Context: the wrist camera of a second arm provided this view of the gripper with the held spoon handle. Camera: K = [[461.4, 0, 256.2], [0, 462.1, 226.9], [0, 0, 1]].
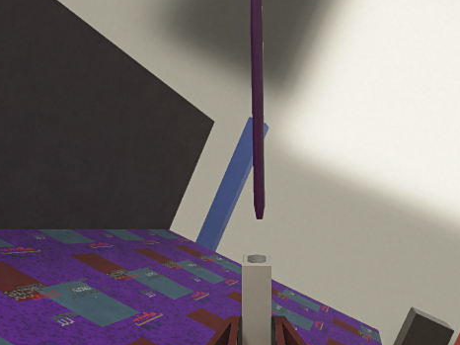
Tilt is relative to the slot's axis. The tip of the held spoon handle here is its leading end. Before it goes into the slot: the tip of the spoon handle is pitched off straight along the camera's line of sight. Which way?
Away from the lens

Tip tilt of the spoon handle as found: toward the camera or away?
As found, the tip is tilted 4° away from the camera.

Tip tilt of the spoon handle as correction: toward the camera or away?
As correction, the tip should be tilted 4° toward the camera.

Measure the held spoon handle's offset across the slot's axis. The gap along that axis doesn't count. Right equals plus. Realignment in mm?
-1 mm

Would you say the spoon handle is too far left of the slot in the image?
No

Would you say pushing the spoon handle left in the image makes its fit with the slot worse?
No
